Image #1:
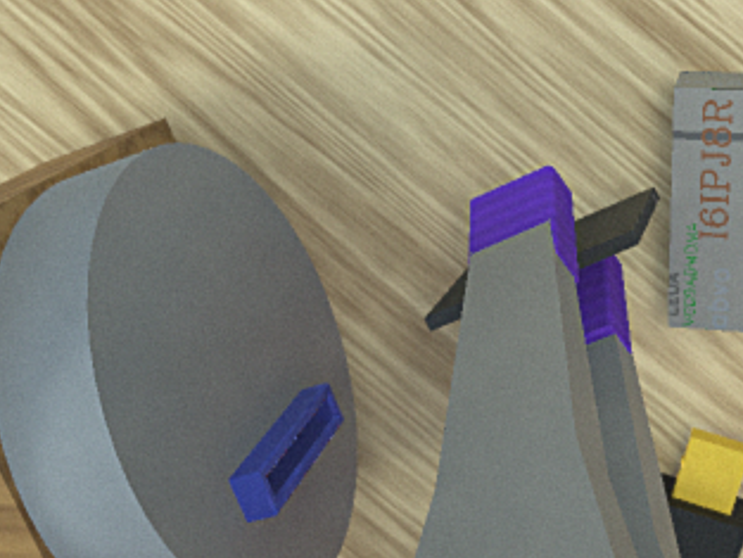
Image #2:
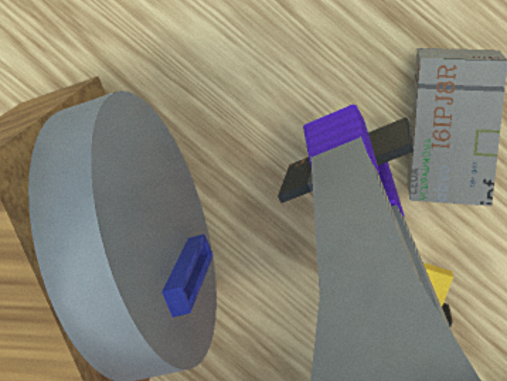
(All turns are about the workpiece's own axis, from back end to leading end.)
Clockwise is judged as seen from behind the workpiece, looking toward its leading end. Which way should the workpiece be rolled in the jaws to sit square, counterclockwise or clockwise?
Counterclockwise
